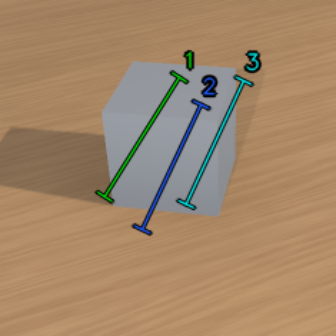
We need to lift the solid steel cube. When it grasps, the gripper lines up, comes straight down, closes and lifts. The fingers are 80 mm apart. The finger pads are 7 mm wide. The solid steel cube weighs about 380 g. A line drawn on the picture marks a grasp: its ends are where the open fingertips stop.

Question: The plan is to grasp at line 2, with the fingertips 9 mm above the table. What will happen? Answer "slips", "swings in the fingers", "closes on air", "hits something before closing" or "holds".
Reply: holds
